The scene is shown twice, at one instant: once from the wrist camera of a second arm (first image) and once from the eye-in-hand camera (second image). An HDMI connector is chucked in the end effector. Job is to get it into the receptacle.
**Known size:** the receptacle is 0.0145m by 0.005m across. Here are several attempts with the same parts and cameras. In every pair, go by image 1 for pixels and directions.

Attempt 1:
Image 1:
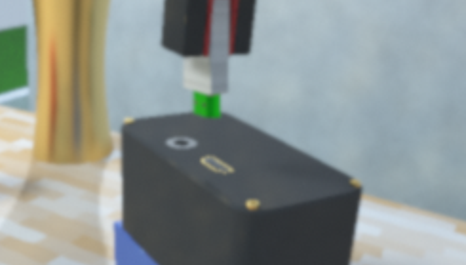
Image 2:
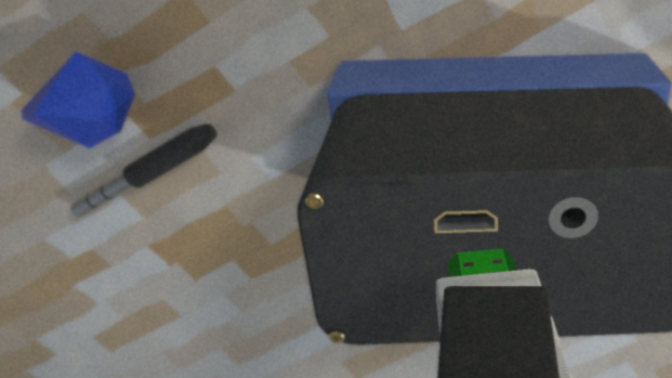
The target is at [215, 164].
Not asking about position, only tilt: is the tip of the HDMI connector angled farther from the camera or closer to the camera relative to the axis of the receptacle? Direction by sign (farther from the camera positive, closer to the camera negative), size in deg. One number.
-4
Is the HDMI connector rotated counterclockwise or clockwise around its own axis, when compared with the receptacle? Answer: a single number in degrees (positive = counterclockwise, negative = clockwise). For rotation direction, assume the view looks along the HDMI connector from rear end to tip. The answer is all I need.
0
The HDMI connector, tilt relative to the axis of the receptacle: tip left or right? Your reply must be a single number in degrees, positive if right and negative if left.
3
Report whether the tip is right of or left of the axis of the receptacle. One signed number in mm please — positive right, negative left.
-4.8
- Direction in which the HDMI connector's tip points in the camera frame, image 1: [-0.02, 0.92, 0.38]

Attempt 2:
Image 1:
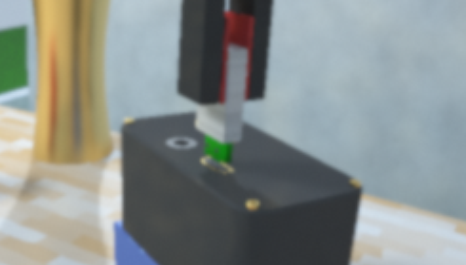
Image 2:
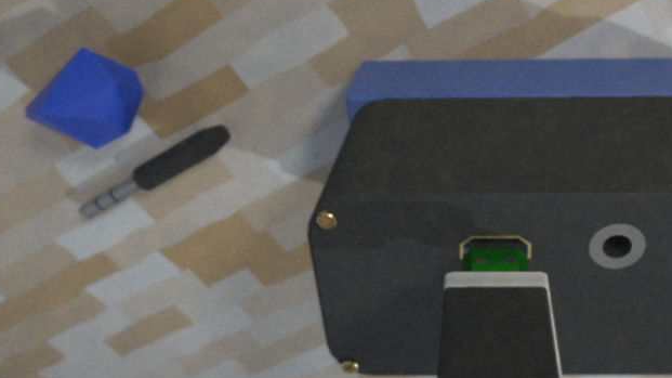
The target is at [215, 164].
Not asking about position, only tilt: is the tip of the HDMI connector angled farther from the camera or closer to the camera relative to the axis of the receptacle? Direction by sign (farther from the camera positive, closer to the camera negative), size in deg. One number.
0
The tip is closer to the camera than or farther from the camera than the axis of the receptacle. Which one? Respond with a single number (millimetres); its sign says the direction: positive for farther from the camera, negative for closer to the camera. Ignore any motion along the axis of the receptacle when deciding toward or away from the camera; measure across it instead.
-0.1
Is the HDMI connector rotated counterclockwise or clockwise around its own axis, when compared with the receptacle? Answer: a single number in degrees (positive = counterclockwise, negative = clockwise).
0
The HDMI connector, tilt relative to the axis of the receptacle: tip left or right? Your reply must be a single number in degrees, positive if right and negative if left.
0
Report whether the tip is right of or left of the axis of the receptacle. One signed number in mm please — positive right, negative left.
0.1
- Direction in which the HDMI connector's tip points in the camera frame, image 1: [-0.08, 0.89, 0.44]

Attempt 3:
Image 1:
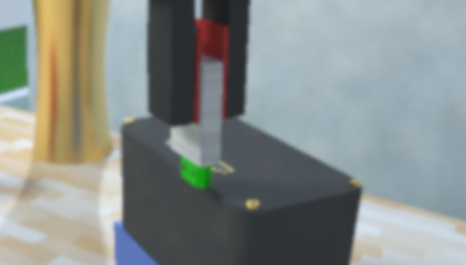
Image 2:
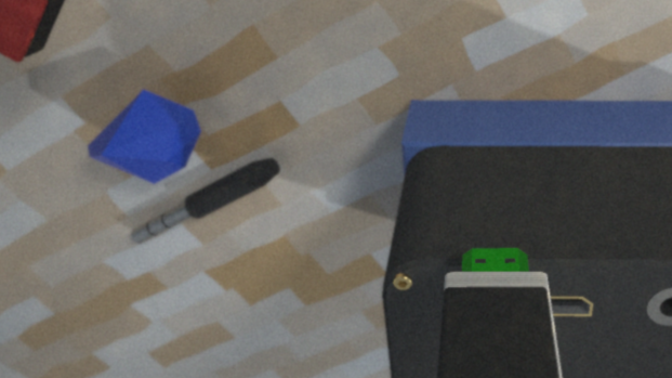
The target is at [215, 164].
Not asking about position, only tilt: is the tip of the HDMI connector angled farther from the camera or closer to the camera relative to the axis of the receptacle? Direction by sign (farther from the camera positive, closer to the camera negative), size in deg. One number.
1
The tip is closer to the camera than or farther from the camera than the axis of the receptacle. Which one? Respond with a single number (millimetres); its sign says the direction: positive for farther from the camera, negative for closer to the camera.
-22.4
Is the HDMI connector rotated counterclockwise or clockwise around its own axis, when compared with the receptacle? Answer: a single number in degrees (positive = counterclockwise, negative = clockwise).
1
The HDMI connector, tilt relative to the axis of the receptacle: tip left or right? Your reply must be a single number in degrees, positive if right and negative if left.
2
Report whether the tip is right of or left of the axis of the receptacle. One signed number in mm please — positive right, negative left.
-7.1
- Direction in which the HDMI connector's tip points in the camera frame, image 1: [-0.05, 0.89, 0.46]

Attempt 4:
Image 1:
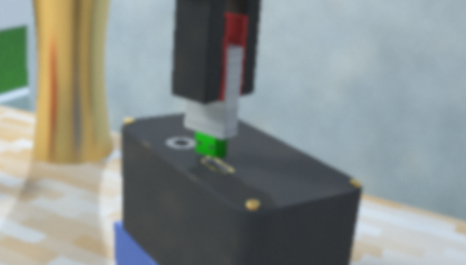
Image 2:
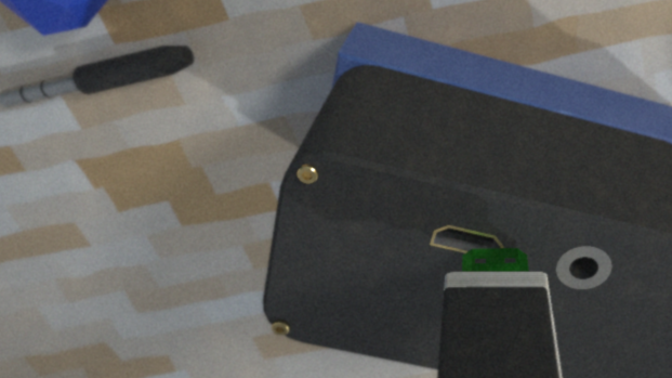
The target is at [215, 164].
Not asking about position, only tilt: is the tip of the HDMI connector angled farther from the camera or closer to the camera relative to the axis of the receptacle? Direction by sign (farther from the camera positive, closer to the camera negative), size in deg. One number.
0
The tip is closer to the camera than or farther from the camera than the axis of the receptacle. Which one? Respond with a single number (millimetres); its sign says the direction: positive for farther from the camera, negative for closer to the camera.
5.5
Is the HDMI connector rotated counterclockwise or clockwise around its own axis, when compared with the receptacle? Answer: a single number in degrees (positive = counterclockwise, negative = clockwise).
16
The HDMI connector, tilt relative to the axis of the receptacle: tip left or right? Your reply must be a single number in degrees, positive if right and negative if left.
0
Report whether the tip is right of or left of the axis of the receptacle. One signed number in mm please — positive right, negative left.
-2.8
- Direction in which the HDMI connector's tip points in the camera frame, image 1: [-0.08, 0.89, 0.44]

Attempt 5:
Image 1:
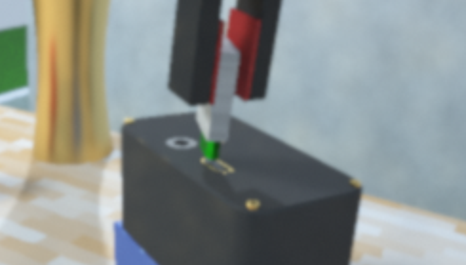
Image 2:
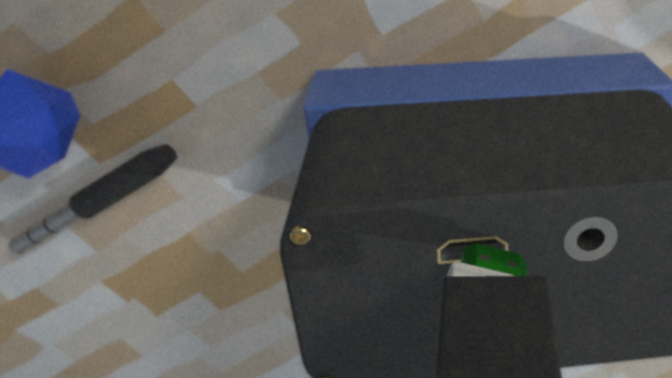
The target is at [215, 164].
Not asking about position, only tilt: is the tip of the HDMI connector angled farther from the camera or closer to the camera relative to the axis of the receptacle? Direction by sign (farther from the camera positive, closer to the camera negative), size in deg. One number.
6
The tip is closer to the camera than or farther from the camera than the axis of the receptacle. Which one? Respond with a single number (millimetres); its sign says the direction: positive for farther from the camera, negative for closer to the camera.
3.3
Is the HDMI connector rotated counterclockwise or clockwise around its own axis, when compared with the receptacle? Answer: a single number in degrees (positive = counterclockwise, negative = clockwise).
-17
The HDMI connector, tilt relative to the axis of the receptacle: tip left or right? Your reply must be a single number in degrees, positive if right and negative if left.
-4
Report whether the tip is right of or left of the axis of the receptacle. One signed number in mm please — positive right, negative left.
-3.0
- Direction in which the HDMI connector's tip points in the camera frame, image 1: [-0.16, 0.84, 0.52]
